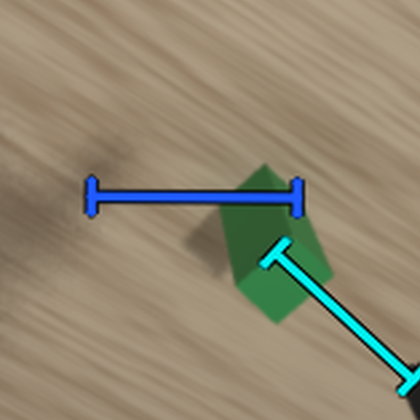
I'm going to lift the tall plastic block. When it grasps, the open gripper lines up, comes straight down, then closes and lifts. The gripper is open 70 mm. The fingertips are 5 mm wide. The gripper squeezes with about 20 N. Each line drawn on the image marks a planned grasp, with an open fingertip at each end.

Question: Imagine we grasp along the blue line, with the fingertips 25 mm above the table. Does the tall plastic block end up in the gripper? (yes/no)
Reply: no
